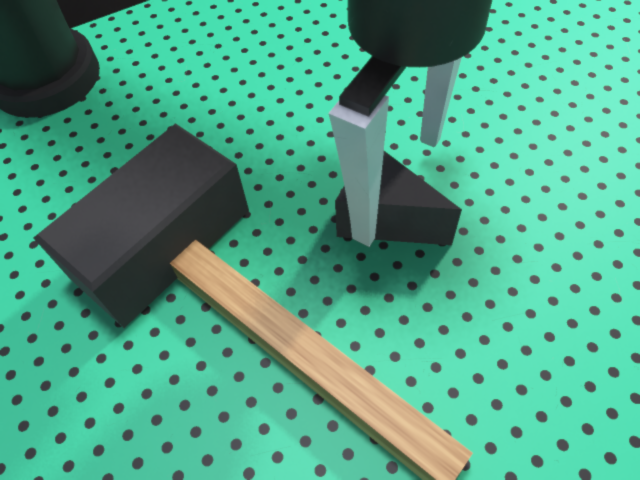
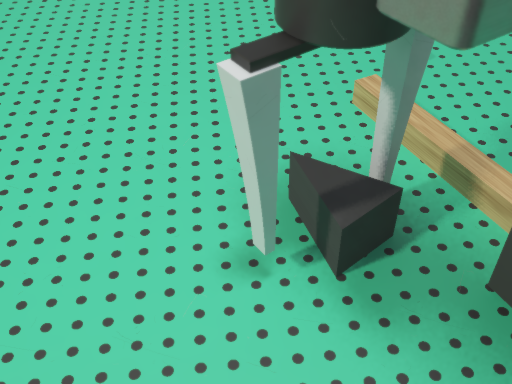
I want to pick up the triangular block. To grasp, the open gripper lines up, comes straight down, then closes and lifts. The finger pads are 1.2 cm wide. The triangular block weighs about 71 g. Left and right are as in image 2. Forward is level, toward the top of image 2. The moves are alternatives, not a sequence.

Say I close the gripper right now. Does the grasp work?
Yes.

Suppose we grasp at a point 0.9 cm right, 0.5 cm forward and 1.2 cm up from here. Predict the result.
It's held firmly, and lifts cleanly.

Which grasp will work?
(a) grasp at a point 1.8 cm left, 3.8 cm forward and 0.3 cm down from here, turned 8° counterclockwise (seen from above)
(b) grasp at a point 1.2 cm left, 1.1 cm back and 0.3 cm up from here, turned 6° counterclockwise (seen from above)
(a)

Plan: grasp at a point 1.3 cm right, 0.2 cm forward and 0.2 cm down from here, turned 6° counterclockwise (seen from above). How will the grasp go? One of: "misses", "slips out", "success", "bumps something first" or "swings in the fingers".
success

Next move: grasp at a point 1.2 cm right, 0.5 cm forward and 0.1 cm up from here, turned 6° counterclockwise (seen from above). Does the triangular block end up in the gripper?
Yes

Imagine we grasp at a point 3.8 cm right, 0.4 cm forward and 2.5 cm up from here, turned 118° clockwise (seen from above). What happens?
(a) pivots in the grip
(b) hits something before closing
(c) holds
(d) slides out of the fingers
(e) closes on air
e
